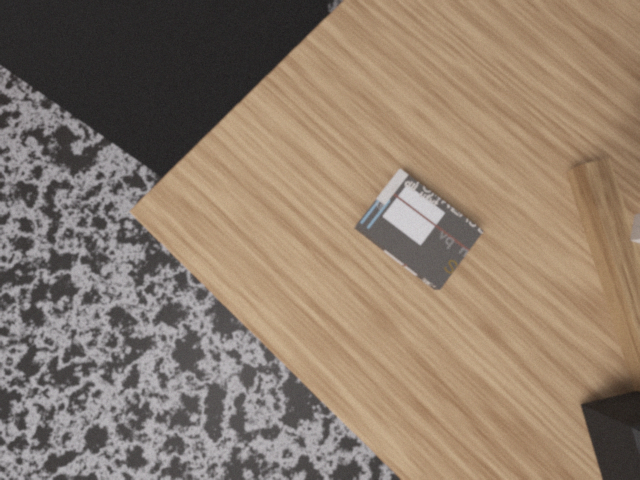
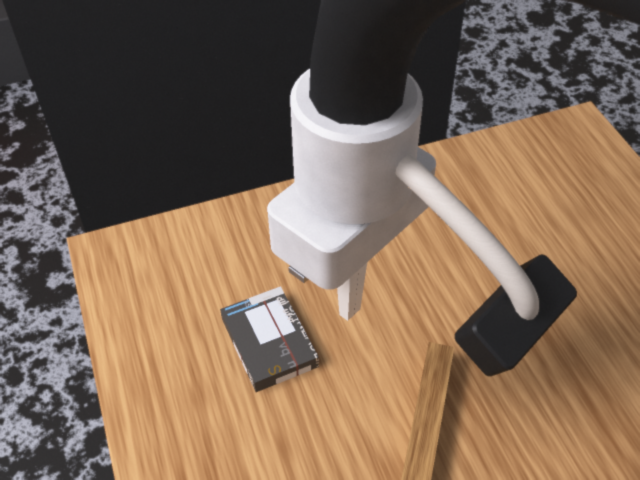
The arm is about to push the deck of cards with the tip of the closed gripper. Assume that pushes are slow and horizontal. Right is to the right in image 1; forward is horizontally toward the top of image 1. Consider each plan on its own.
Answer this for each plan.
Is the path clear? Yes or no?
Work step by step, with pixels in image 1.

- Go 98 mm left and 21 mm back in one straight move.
Path of the gripper's tip: [638, 230] to [449, 270]
Height above the table: 124 mm to 124 mm
Nothing is in the way.
Answer: Yes

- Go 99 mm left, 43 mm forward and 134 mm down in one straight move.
Path of the gripper's tip: [638, 230] to [395, 203]
Height above the table: 124 mm to -10 mm
After 139 mm, a finger hits the deck of cards at [423, 199].
Answer: No

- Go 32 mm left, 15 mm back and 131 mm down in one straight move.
Path of the gripper's tip: [638, 230] to [477, 270]
Height above the table: 124 mm to -7 mm
After 130 mm, a finger hits the table at [484, 277].
Answer: No

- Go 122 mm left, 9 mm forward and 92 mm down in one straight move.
Path of the gripper's tip: [638, 230] to [376, 235]
Height above the table: 124 mm to 32 mm
Nothing is in the way.
Answer: Yes

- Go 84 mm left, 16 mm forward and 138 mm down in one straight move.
Path of the gripper's tip: [638, 230] to [413, 234]
Height above the table: 124 mm to -14 mm
After 126 mm, a finger hits the deck of cards at [448, 241].
Answer: No
